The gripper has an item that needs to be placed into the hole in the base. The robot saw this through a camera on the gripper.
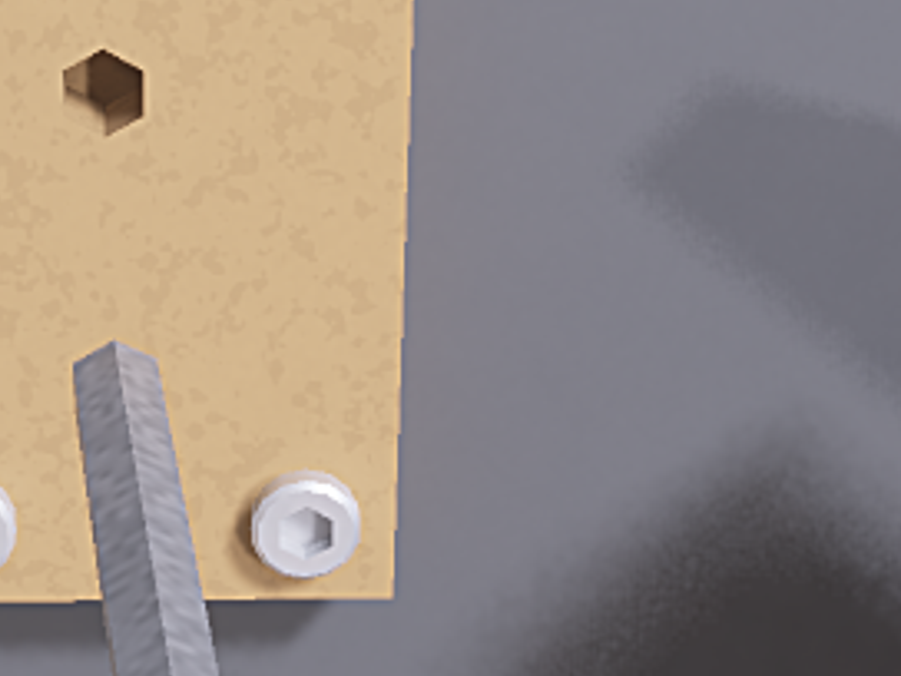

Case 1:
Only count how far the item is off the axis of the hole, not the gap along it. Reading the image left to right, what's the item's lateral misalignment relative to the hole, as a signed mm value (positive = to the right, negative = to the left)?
+1.1 mm

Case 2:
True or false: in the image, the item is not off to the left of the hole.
True

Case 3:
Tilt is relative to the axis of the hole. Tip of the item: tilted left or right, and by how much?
Left by 5°

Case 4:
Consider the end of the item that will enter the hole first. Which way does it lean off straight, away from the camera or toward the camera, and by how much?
Toward the camera, 4°

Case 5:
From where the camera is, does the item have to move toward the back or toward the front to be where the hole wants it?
front

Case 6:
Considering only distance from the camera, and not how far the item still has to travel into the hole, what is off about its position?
It is too far from the camera

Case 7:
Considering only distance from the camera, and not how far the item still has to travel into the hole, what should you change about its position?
Move it closer to the camera
